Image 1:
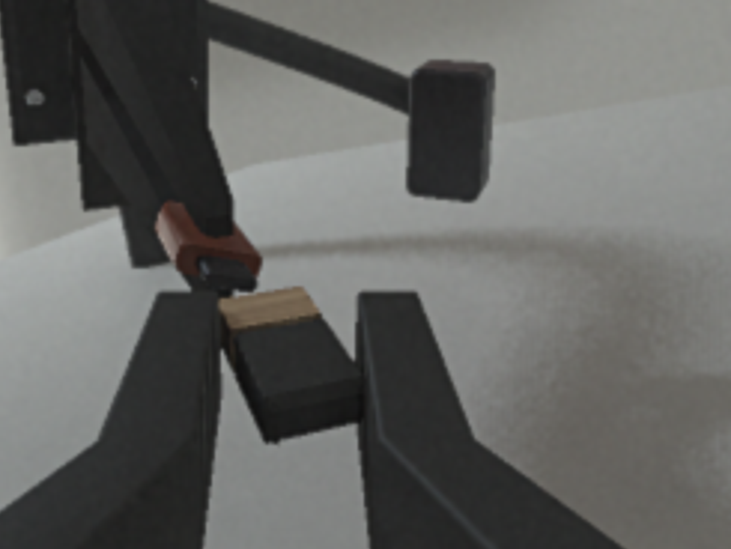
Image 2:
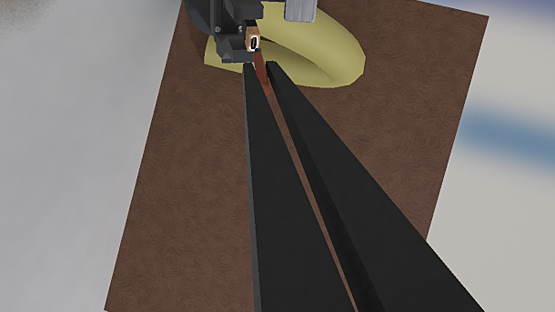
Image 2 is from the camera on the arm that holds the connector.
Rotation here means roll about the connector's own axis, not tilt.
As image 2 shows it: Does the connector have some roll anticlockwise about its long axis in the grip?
Yes
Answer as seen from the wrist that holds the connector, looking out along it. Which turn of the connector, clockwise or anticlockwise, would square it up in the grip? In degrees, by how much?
Clockwise, 19 deg
